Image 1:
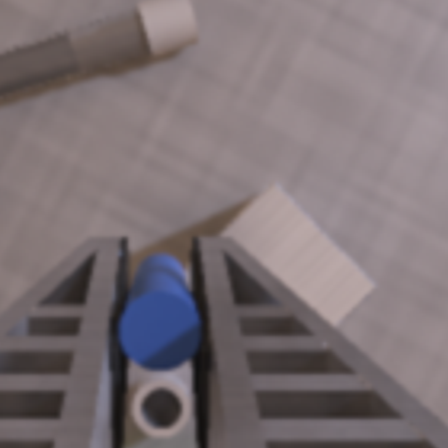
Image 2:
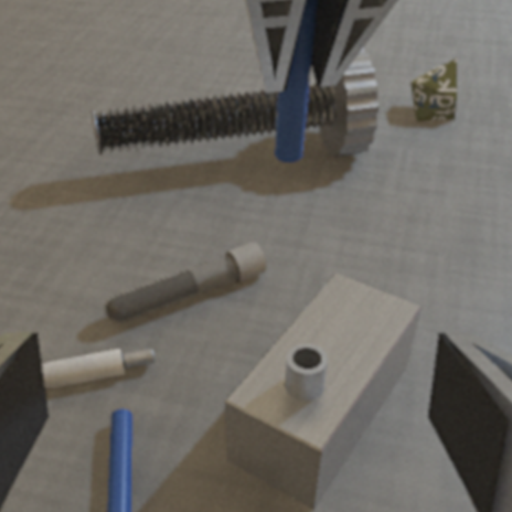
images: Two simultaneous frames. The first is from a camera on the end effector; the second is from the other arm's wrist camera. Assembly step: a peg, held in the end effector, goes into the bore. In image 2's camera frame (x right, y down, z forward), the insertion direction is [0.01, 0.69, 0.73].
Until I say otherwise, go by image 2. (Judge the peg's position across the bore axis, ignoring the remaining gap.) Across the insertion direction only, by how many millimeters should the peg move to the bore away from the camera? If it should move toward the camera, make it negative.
-24.0 mm

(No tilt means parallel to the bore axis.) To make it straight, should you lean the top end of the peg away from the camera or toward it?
away

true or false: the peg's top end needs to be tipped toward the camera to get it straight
false
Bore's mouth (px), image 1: [161, 408]
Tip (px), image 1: [159, 278]
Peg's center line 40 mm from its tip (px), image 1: [160, 321]
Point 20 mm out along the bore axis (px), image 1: [161, 428]
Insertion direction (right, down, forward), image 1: [0.00, 0.02, 1.00]
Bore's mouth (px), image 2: [307, 358]
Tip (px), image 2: [288, 154]
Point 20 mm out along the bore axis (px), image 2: [312, 303]
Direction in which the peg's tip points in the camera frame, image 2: [-0.01, 0.62, 0.78]
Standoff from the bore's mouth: 45.9 mm
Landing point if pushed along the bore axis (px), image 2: [282, 295]
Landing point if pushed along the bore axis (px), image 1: [159, 275]

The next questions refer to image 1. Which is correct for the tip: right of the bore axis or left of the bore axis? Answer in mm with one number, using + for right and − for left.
-0.3
